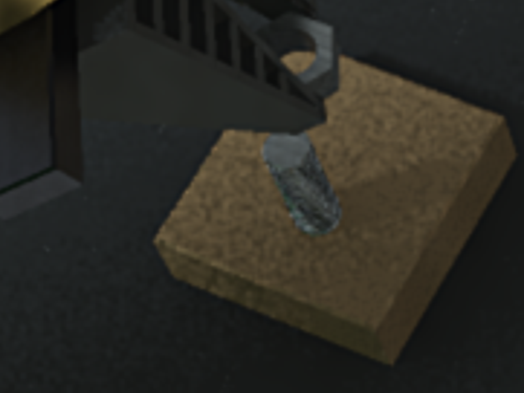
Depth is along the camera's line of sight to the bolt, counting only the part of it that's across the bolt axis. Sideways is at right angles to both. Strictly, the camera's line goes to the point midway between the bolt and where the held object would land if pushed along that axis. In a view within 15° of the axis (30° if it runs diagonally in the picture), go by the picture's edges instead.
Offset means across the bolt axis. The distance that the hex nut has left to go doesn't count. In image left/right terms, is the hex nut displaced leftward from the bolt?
No
